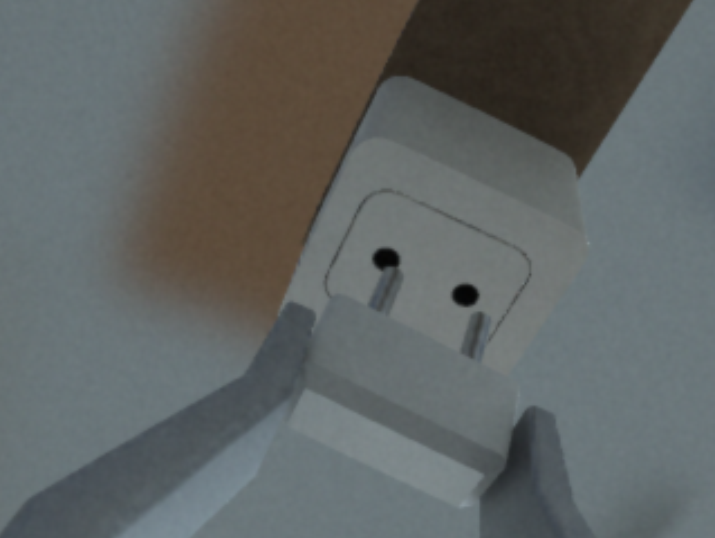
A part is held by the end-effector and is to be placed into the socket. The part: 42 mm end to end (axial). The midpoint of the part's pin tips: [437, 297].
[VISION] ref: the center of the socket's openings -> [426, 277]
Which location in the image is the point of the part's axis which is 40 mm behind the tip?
[387, 442]
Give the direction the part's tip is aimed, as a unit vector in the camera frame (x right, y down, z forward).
[0.17, -0.64, 0.75]
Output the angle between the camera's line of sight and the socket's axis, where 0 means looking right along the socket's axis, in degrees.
31 degrees
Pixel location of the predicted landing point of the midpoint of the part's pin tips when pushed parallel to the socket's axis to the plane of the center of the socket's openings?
[443, 247]
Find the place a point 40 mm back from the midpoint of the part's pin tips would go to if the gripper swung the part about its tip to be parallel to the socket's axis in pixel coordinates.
[420, 433]
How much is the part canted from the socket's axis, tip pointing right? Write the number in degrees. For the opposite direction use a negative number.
7
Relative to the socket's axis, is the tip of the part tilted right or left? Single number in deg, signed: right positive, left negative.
7
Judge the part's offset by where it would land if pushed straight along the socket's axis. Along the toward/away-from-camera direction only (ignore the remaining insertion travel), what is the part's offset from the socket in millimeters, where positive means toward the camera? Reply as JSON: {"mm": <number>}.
{"mm": 8}
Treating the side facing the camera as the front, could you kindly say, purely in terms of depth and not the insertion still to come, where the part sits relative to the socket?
In front of it
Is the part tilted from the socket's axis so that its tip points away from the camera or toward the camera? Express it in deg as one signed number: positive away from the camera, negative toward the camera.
-5
